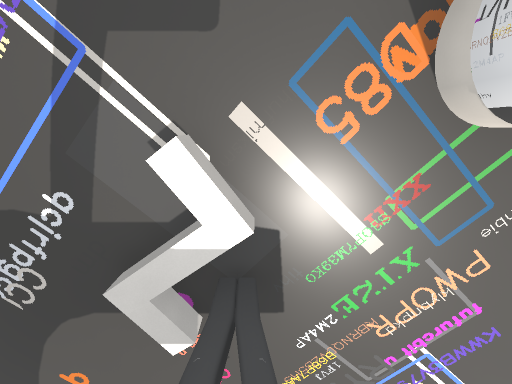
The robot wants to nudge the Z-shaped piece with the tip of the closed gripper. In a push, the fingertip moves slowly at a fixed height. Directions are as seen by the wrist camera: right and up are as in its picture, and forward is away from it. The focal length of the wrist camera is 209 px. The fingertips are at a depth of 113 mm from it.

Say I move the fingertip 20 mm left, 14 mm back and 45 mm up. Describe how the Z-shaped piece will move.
It slides, and turns counterclockwise by about 30° (seen from above).
